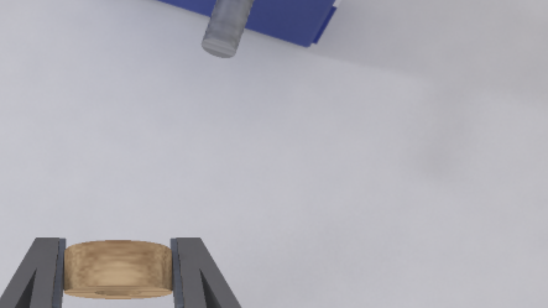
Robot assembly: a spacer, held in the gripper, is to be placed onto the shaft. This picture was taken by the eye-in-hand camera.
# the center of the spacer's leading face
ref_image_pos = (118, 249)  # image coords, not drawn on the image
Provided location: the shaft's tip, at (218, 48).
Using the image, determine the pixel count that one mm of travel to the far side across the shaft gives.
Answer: 2.6

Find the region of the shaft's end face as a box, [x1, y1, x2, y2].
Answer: [201, 38, 235, 58]

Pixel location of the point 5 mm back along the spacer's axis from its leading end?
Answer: (118, 279)

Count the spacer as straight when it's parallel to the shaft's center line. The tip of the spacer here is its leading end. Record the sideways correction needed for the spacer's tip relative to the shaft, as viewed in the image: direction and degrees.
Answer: Right, 20°

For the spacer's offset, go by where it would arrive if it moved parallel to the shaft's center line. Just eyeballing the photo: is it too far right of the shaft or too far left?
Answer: It's too far left.

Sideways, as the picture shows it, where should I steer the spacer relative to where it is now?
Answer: Further right

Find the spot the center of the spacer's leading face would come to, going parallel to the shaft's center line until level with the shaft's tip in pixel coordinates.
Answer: (194, 38)

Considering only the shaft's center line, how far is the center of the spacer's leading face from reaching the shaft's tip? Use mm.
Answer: 41.1 mm

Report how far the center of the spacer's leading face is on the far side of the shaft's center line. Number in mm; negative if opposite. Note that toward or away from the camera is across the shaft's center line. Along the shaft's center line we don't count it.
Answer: -0.7
